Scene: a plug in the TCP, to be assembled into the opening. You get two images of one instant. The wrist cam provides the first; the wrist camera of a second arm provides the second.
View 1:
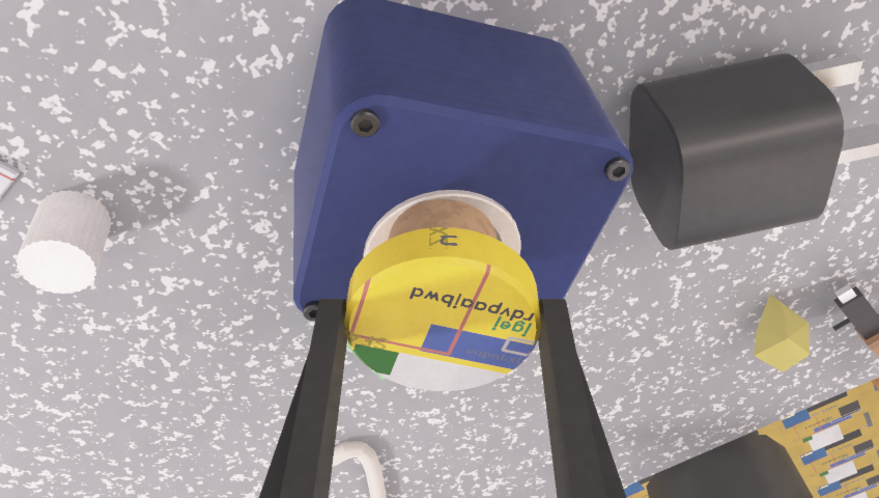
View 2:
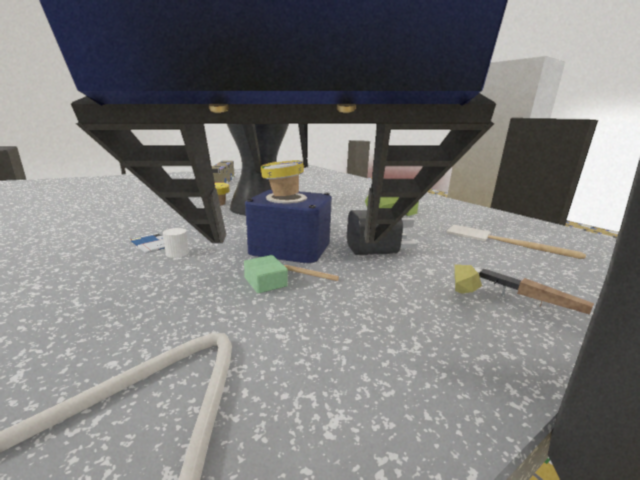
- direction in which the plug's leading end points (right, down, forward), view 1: [0.00, -0.67, 0.74]
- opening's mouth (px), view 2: (286, 196)
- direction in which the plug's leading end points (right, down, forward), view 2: [0.11, 0.93, 0.36]
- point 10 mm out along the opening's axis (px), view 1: (450, 290)
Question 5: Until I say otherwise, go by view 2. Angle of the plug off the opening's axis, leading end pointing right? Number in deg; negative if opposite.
9
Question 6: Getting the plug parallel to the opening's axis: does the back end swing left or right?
right
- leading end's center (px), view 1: (442, 241)
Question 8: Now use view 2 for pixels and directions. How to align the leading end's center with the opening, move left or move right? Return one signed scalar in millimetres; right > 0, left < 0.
0.1
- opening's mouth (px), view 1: (443, 258)
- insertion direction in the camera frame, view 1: [-0.15, -0.66, 0.74]
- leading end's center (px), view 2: (286, 193)
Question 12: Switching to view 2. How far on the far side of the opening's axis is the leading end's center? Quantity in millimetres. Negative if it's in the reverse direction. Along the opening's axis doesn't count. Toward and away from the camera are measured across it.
6.5
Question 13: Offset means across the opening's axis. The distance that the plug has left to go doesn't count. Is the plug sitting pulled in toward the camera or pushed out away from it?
Pushed out away from the camera, 6.5 mm.
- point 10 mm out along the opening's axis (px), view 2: (286, 185)
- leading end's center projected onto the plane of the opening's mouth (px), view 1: (441, 236)
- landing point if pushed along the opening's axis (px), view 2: (286, 195)
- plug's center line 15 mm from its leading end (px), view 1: (442, 291)
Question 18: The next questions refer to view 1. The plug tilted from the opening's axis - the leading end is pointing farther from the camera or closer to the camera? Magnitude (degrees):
1 deg farther
